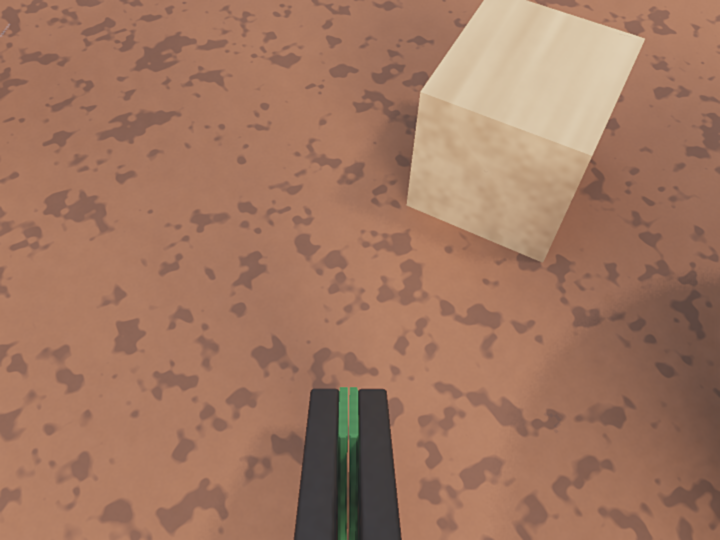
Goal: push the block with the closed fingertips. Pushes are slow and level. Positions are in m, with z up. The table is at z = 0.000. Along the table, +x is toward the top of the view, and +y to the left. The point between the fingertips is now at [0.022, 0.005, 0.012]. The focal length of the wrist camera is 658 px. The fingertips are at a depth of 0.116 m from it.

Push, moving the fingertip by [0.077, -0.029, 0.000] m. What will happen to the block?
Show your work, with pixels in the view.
The push goes from [348, 441] to [473, 127].
In the view, it goes mostly up.
The center of mass is at [517, 127]. Projected to the push's height, it's at [512, 145].
The push's line passes left of the center of mass.
Pushing up, left of the center of mass, turns it clockwise.
Answer: It slides, and turns clockwise by about 35° (seen from above).

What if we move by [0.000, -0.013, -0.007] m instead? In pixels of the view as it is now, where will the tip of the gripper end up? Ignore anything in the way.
[420, 453]

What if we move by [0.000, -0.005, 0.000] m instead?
[375, 441]

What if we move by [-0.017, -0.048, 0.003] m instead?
[648, 538]
